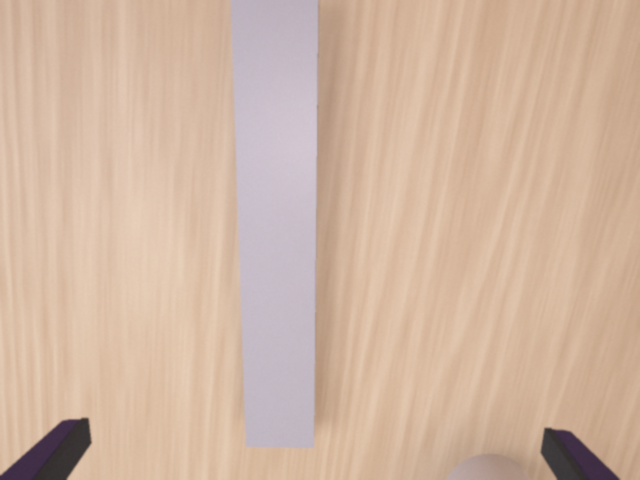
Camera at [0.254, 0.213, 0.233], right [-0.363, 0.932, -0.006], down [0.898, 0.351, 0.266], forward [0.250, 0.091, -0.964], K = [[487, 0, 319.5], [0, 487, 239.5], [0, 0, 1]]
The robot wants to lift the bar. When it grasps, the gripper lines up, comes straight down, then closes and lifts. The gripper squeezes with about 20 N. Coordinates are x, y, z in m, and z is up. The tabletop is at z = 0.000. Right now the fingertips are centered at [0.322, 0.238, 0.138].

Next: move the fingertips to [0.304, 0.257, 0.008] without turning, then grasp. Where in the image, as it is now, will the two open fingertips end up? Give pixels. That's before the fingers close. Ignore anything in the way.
[263, 238] and [477, 243]

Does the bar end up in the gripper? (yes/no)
no

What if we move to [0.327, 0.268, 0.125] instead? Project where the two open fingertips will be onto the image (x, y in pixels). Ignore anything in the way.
[224, 451] and [613, 459]

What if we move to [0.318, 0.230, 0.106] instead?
[120, 340] and [476, 347]
